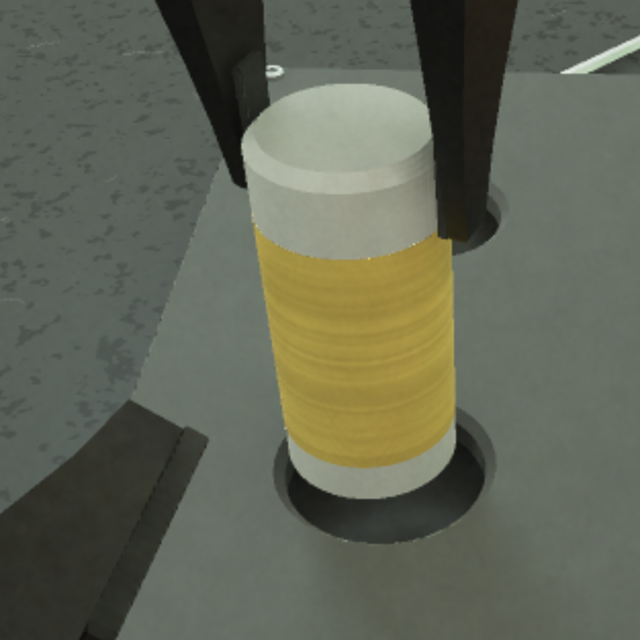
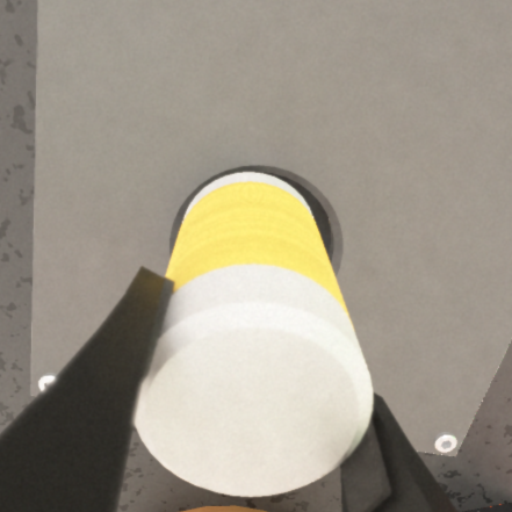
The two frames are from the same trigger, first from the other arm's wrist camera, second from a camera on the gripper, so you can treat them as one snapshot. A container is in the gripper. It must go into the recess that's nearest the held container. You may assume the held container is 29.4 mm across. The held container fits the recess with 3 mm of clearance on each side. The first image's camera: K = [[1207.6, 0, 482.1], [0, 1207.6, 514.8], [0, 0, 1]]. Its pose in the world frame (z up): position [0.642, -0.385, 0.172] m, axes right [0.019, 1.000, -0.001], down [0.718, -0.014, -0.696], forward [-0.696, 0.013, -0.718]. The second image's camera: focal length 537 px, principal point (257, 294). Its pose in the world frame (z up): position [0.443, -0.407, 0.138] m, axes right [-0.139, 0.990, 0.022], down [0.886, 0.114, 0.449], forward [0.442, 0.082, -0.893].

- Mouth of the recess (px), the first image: (385, 463)
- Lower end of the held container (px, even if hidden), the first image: (373, 448)
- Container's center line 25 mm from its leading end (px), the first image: (363, 335)
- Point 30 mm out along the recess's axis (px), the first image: (373, 324)
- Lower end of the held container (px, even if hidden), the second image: (248, 236)
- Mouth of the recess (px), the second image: (256, 252)
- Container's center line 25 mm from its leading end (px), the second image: (249, 285)
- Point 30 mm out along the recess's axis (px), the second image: (259, 316)
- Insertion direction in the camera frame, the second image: [-0.02, -0.45, 0.89]
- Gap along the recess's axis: 0.2 mm
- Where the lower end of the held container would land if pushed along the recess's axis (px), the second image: (248, 235)
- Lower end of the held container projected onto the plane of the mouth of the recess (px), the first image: (373, 449)
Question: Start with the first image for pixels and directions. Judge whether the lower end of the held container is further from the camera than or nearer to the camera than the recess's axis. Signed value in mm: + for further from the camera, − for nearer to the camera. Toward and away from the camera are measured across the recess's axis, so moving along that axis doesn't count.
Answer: 3.8
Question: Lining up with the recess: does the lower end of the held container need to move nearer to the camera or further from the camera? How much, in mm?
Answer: 3.8 mm nearer
